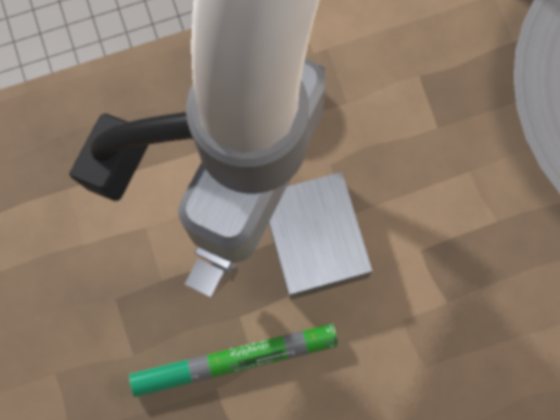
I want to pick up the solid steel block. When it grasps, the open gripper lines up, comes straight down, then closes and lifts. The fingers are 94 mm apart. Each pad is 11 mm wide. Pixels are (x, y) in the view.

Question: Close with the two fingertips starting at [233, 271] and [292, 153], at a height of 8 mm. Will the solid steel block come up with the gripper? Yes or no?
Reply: No
